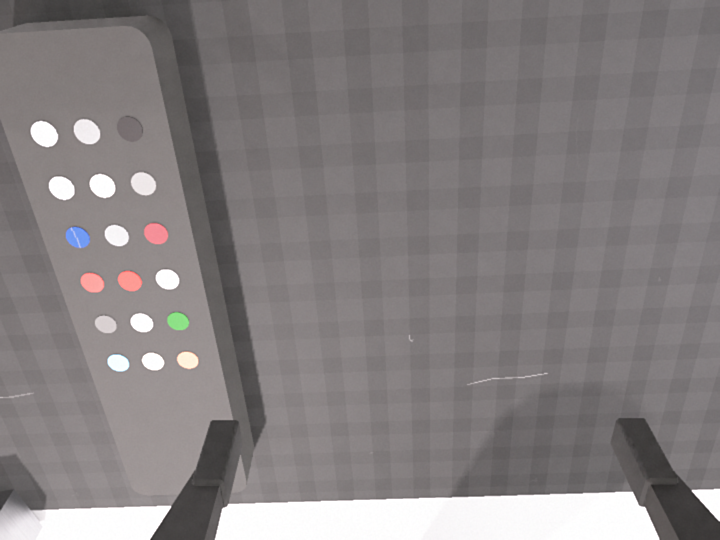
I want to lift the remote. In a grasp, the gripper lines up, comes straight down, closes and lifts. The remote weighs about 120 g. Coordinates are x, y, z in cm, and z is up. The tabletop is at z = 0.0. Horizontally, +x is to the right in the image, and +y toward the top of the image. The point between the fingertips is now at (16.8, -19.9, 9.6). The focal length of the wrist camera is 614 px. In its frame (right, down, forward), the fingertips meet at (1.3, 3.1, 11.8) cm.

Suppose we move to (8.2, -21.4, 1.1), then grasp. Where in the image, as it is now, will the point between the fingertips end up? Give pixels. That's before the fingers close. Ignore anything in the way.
(138, 272)

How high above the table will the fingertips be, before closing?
1.1 cm

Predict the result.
It's held firmly, and lifts cleanly.

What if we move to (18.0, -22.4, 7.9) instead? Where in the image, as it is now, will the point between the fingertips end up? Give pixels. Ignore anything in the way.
(464, 458)

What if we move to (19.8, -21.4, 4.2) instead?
(513, 330)

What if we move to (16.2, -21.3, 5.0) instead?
(385, 343)

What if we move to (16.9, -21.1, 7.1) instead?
(418, 391)

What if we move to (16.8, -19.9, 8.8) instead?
(422, 401)

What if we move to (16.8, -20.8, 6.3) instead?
(412, 362)

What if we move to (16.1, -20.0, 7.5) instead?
(386, 367)
